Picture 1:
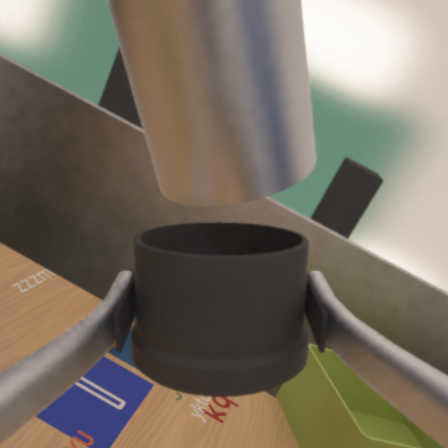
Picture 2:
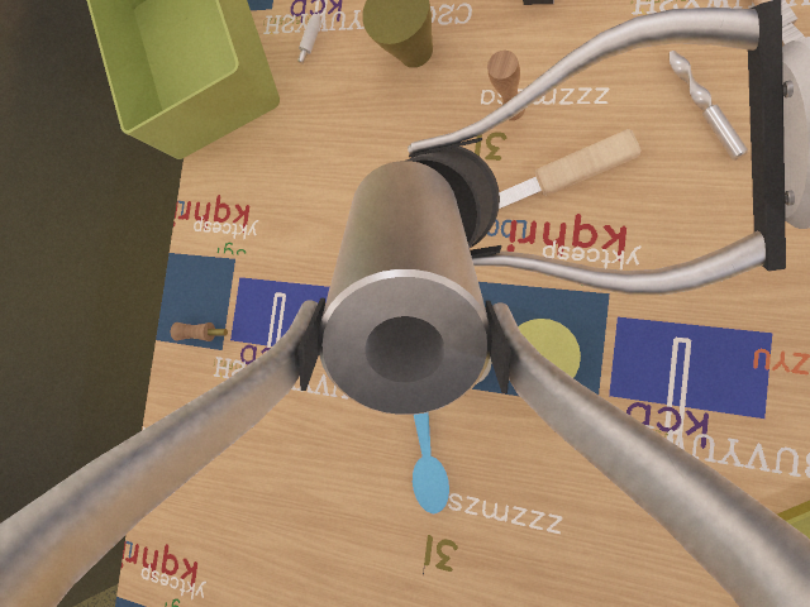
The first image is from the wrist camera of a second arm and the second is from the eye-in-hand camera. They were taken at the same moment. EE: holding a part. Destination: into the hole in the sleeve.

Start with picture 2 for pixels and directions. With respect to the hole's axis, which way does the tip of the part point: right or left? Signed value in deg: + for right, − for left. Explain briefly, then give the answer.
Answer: Tip at [404, 213]
50 mm back along its center line: [404, 275]
If it were straight, that would be at [343, 250]
The difference has a component of 56.3 px right
At about 3.34 px/mm, that's 56.3 / 3.34 = 16.9 mm
Its rear end leans asin(16.9 / 50) = 20° that way, so its tip points left
Answer: -20

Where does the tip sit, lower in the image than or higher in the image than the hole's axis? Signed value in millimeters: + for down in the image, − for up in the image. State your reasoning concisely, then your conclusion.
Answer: Tip at [404, 213], hole at [425, 213]
Gap along the axis ≈ 16.0 mm
Pushed straight in, it lands at [418, 205]
Its miss has a component of 7.4 px up in the image
Scale that way ≈ 2.58 px/mm
Offset = 7.4 / 2.58 = 2.9 mm
Answer: -2.9

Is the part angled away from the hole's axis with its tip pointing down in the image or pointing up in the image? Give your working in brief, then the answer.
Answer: Tip at [404, 213]
50 mm back along its center line: [404, 275]
If it were straight, that would be at [343, 250]
The difference has a component of 22.0 px down in the image
At about 3.44 px/mm, that's 22.0 / 3.44 = 6.4 mm
Its rear end leans asin(6.4 / 50) = 7° that way, so its tip points up in the image
Answer: Up
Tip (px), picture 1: [236, 169]
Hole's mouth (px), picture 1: [221, 236]
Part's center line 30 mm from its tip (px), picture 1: [211, 36]
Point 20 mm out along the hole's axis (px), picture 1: [222, 153]
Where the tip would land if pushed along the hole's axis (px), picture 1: [235, 234]

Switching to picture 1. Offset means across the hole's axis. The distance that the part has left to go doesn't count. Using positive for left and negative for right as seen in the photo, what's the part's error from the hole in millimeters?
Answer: -3.5 mm

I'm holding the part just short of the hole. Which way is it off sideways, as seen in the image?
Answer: Right.
